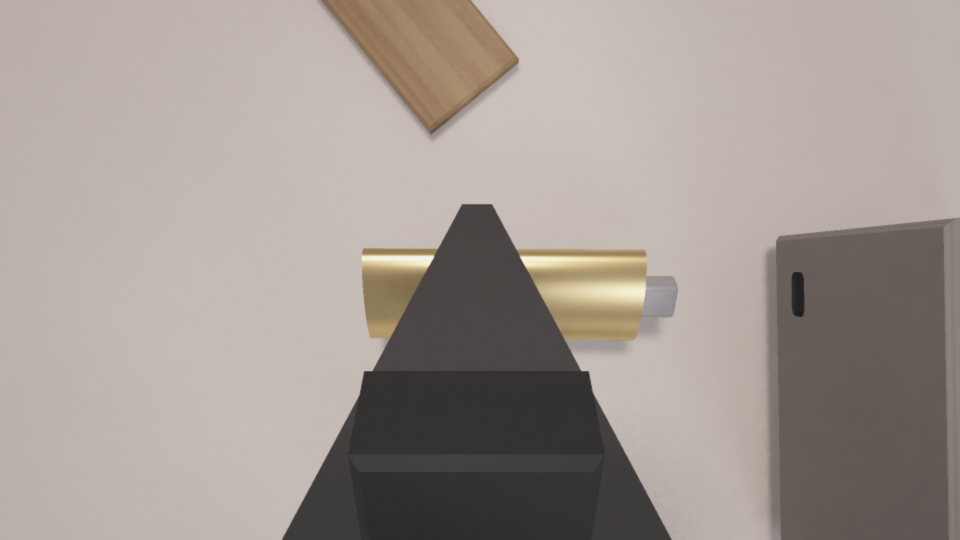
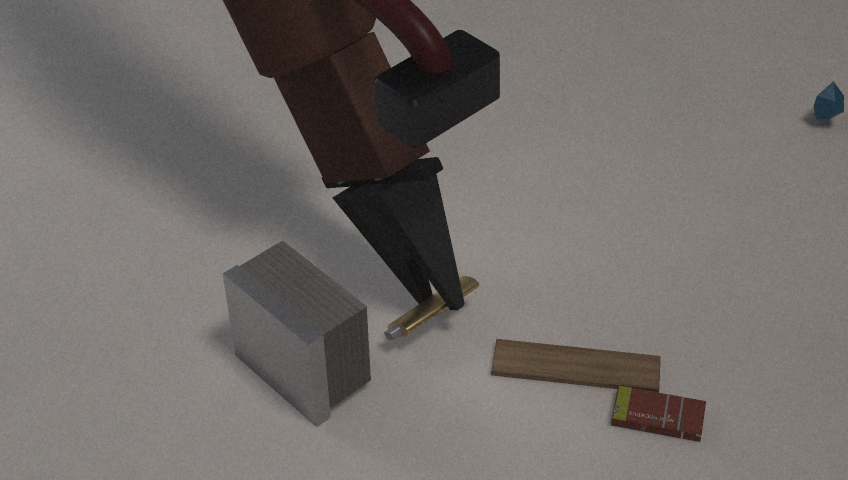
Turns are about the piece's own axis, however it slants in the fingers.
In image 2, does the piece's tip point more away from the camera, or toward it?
toward
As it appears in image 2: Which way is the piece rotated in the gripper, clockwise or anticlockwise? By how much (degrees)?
1 deg clockwise
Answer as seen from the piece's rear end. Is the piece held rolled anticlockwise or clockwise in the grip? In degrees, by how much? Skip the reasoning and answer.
1 deg anticlockwise
